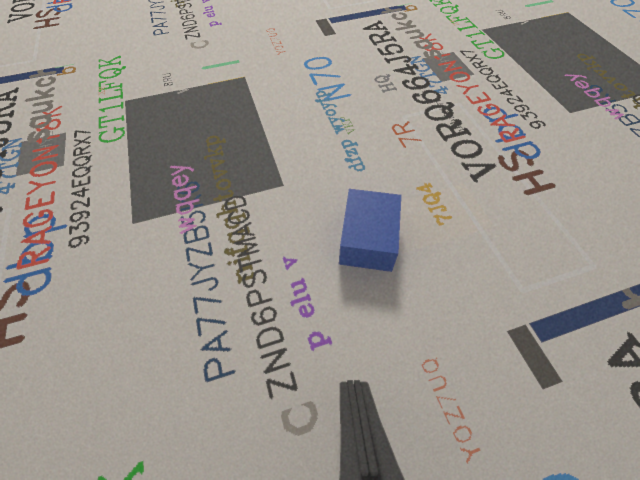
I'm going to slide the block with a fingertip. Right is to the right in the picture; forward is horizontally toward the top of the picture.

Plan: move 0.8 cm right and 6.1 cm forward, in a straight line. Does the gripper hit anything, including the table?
Yes

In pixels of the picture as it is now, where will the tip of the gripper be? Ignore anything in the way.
(366, 230)

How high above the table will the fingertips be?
0.8 cm
